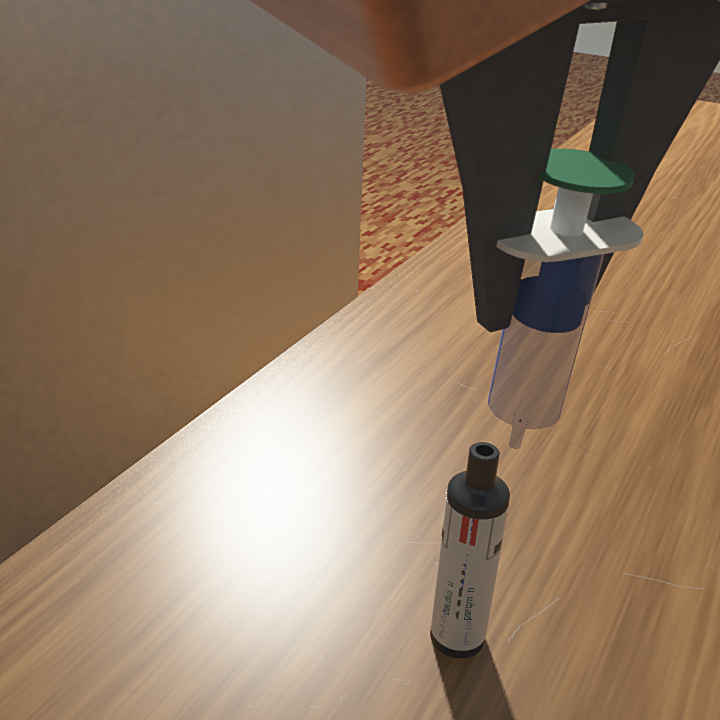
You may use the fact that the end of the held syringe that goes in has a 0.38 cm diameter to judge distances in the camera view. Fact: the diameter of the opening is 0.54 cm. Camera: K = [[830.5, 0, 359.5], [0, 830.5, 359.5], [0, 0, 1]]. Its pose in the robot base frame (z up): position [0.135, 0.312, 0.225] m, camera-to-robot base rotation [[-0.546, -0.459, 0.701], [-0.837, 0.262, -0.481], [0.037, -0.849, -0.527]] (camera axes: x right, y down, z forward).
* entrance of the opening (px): (484, 450)
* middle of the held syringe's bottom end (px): (514, 445)
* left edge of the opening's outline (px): (475, 448)
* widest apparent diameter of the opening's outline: 19 px
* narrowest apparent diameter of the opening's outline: 11 px
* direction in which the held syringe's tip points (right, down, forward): [-0.08, 0.83, 0.55]
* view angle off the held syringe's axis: 52 degrees
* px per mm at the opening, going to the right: 3.5
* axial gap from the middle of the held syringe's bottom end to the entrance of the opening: 9 mm
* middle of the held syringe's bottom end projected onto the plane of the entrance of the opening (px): (510, 471)

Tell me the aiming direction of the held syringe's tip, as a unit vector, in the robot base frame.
[0.05, 0.02, -1.00]

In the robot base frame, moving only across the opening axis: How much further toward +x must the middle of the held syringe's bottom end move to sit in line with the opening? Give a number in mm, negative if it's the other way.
+11

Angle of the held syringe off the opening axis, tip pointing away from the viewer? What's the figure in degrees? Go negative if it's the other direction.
+1

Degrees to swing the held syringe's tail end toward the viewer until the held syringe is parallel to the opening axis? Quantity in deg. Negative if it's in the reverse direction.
-1

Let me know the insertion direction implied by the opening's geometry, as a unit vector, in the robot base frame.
[0.00, 0.00, -1.00]

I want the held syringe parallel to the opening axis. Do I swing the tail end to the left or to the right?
left

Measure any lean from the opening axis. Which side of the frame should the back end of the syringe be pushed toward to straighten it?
Left

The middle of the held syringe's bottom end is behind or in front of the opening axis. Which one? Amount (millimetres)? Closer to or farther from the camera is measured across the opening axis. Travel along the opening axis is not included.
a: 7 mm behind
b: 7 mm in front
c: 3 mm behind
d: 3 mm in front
b
